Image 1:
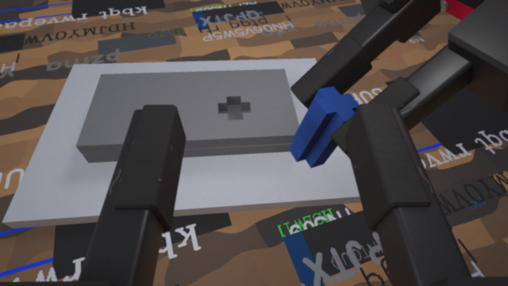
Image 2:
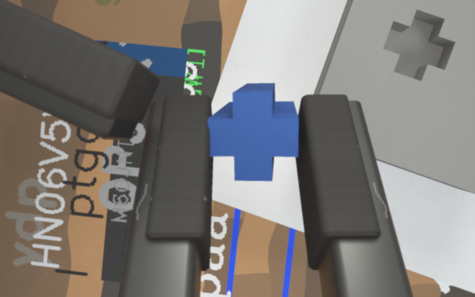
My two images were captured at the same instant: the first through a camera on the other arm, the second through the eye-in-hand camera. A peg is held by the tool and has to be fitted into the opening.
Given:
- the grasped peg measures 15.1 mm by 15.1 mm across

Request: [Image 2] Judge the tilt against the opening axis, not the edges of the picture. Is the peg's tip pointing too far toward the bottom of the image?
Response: No
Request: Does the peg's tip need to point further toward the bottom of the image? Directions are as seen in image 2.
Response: Yes
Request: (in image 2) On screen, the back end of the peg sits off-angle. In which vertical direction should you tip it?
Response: Up
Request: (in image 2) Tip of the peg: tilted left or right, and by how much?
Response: Right by 4°
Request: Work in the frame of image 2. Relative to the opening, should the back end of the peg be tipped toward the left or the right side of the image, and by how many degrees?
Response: Toward the right side, 4 degrees
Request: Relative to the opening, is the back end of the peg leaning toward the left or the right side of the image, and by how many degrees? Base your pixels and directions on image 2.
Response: Toward the left side, 4 degrees
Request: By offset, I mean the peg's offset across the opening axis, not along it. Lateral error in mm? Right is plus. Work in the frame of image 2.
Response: -37.7 mm
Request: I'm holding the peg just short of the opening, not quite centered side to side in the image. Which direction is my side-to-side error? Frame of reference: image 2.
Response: Leftward.
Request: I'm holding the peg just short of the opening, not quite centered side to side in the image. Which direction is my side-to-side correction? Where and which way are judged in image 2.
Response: Rightward.
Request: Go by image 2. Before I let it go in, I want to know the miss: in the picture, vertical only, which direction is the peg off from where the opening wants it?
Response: Down
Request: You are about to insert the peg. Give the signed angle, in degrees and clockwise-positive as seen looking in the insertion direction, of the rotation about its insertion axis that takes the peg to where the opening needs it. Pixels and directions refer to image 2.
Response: +20°
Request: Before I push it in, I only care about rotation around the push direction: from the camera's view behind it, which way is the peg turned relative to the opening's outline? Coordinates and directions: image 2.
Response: Counterclockwise
